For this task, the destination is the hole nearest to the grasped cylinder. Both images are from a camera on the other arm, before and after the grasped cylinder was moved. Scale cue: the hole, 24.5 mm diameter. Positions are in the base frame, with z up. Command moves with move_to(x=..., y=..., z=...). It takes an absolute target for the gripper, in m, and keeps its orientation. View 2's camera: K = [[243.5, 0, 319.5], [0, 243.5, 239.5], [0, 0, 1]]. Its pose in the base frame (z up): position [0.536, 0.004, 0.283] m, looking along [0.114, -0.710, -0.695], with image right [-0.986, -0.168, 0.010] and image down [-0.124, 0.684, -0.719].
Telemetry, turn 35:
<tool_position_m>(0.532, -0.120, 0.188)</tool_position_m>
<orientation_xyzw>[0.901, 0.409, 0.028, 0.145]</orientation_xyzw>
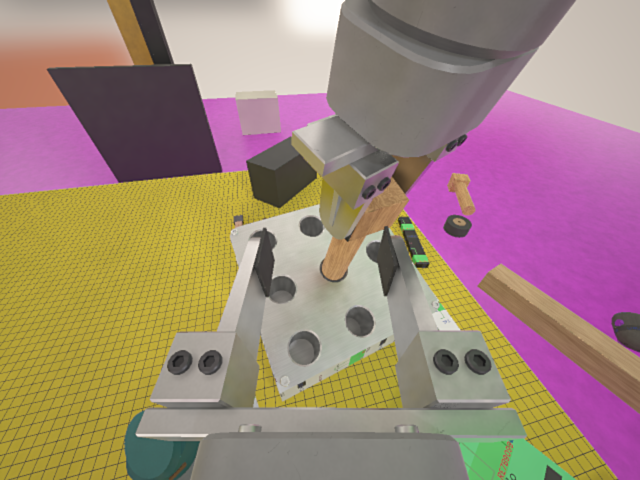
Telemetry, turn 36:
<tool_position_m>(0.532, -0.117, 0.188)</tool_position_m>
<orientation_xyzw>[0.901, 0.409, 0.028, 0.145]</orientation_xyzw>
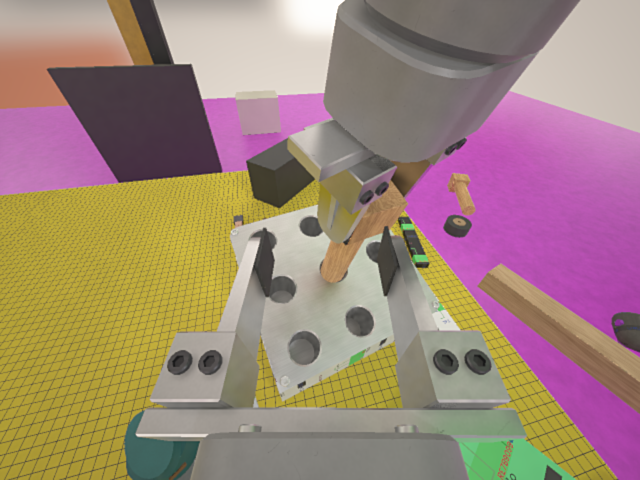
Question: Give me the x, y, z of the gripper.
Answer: (0.532, -0.117, 0.188)

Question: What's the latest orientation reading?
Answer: [0.901, 0.409, 0.028, 0.145]

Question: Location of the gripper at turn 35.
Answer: (0.532, -0.120, 0.188)
